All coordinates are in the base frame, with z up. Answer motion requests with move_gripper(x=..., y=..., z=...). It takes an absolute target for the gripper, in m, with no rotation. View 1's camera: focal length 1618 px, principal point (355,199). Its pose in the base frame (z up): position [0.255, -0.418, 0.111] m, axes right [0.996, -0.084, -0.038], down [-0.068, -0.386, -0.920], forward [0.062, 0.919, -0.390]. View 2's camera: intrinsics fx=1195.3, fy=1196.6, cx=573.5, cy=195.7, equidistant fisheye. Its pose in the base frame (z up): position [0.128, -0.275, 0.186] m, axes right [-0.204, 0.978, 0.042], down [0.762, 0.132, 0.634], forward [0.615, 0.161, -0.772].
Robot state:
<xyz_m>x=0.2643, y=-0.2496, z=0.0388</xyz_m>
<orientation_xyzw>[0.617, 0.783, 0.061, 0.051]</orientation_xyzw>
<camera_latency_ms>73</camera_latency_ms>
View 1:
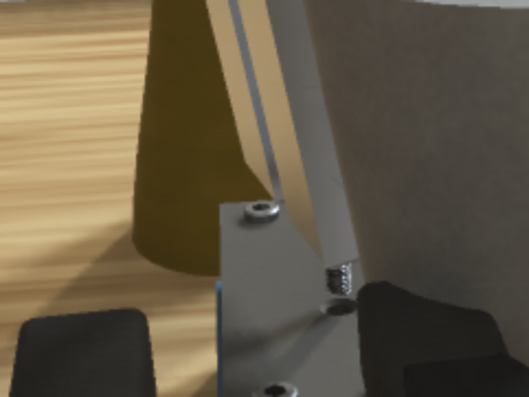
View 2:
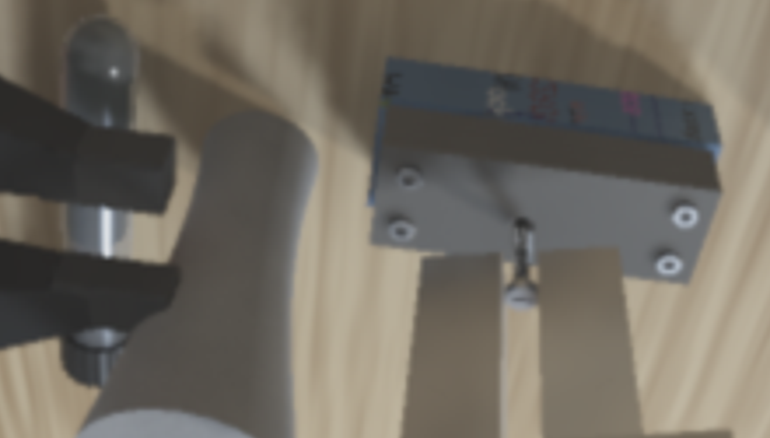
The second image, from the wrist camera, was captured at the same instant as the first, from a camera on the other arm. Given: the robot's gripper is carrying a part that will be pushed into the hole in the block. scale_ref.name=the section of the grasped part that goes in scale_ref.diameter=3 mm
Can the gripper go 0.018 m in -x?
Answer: move_gripper(x=0.2463, y=-0.2496, z=0.0388)

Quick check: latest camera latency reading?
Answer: 73 ms

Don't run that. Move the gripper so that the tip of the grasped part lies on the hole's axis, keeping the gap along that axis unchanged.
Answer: move_gripper(x=0.2643, y=-0.2495, z=0.0388)
